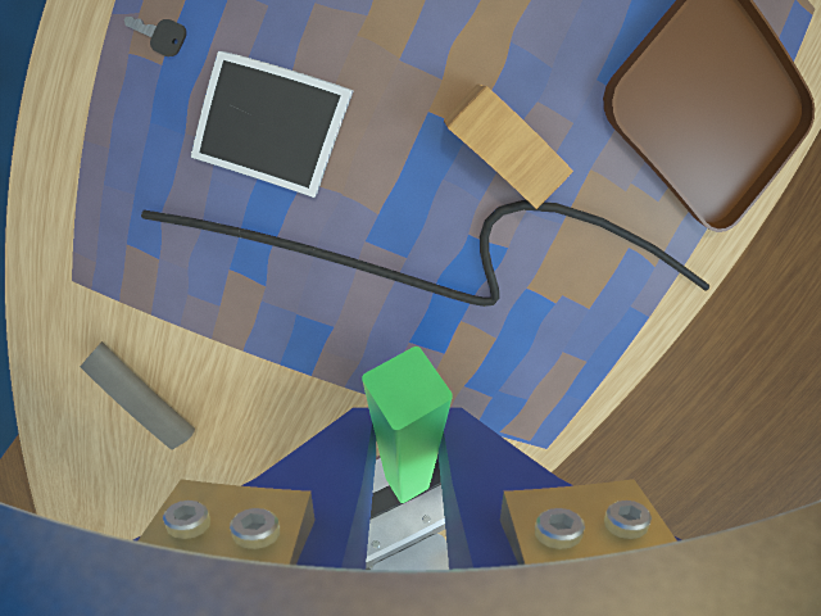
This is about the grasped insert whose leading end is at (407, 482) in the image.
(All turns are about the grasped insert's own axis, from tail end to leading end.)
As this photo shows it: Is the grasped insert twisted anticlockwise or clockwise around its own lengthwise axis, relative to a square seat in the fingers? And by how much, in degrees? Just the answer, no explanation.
32° anticlockwise

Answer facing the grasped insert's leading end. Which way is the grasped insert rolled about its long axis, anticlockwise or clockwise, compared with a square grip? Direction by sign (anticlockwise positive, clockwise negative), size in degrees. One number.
-32

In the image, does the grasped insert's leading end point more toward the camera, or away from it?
away
